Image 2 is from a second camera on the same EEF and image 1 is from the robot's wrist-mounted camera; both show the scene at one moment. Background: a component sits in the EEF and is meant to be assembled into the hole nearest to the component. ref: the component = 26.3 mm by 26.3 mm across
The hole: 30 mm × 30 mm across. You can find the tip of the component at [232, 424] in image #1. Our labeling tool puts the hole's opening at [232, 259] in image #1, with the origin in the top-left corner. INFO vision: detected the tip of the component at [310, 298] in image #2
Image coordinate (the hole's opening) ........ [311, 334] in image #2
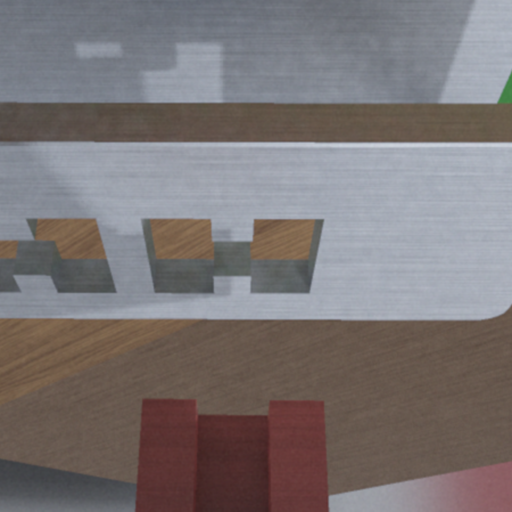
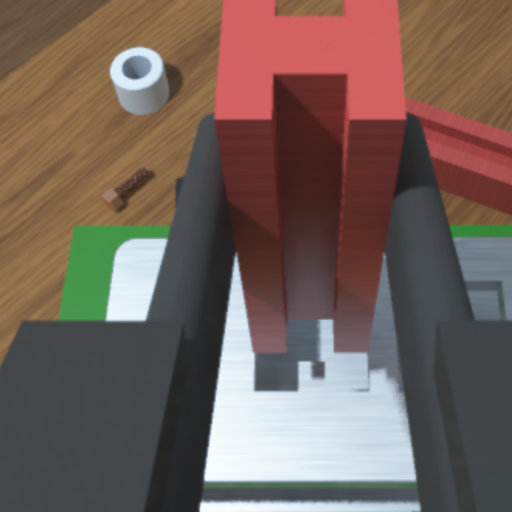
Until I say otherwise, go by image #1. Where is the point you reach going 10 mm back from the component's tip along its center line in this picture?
[232, 490]
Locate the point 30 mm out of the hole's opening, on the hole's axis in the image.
[231, 429]
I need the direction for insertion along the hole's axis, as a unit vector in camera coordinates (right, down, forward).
[0.01, -0.86, 0.52]
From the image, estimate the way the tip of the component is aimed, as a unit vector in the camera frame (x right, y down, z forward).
[0.01, -0.86, 0.52]
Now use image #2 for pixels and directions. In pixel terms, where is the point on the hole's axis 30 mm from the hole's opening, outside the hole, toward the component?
[310, 291]
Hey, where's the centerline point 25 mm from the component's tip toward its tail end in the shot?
[310, 253]
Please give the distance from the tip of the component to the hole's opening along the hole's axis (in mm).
29.6
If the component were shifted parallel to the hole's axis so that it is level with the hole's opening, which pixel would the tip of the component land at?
[311, 340]
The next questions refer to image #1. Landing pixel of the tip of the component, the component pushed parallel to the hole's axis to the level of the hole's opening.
[233, 255]
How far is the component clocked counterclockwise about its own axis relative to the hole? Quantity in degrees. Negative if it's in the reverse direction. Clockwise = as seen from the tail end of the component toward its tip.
0
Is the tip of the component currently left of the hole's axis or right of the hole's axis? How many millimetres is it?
0.2 mm right
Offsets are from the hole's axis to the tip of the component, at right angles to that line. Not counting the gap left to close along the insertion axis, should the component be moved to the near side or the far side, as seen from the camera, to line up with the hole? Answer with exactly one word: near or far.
far
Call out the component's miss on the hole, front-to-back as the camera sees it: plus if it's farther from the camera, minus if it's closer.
-1.6 mm
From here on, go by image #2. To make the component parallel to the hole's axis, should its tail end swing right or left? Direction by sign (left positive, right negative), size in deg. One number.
0
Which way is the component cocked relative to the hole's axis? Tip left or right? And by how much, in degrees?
0°
